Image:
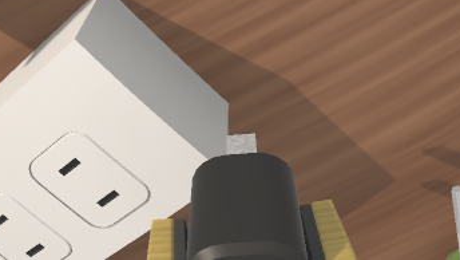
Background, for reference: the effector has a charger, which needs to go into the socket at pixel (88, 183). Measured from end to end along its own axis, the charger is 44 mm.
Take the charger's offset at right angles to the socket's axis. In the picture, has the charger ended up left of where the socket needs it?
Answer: No
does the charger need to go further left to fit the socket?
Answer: yes
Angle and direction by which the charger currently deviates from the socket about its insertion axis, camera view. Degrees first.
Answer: 38° clockwise
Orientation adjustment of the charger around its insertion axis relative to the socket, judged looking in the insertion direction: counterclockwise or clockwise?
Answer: counterclockwise
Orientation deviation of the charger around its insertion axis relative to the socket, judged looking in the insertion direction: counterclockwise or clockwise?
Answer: clockwise
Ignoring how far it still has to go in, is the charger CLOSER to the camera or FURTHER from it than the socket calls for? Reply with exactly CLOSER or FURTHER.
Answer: CLOSER
